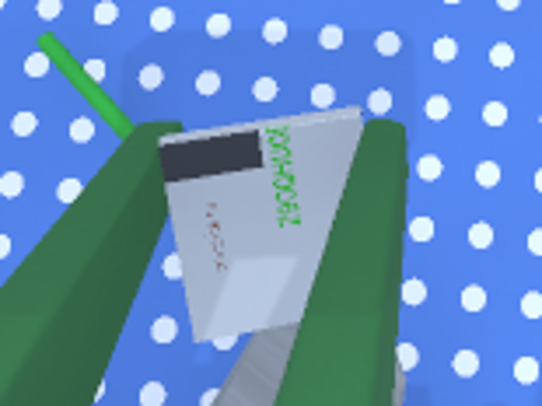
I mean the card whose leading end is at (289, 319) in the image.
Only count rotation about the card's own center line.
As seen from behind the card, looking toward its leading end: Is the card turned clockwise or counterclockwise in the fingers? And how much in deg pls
Counterclockwise, 14°
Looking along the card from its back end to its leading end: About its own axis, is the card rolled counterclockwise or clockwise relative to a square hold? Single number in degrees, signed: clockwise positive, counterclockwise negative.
-14
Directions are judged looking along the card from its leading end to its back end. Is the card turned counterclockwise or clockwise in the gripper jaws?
Clockwise
